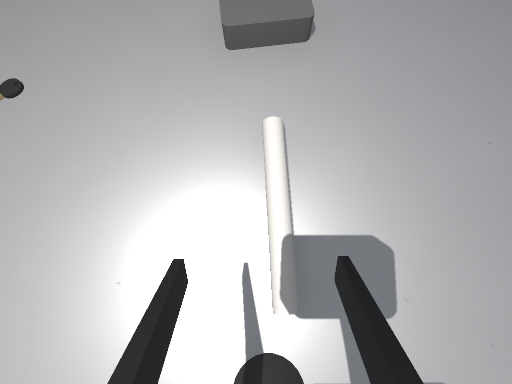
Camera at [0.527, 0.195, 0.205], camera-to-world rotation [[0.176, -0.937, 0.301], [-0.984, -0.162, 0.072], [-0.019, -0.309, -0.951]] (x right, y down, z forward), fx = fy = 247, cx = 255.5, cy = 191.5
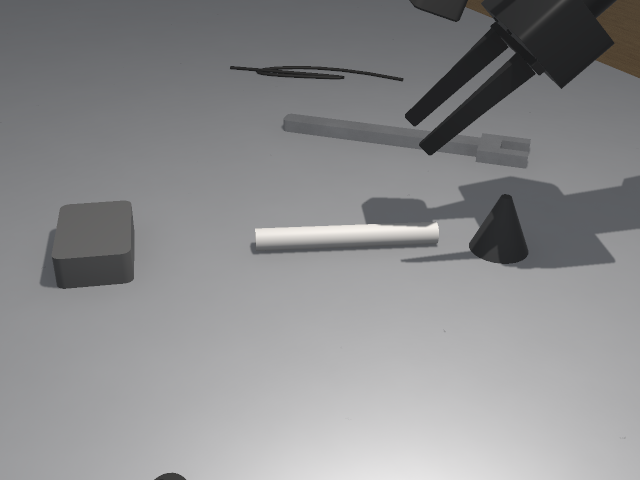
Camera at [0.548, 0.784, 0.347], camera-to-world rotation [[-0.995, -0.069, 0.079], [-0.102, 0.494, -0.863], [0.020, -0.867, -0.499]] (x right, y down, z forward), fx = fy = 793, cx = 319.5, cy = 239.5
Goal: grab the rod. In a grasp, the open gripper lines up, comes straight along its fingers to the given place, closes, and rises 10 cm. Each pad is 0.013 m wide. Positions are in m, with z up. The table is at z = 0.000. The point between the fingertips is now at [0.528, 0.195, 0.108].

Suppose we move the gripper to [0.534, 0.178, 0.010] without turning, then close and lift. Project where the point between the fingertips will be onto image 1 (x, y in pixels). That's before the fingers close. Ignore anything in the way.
[284, 265]

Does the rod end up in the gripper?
Yes

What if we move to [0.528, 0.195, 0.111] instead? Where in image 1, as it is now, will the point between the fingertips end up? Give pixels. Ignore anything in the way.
[260, 268]
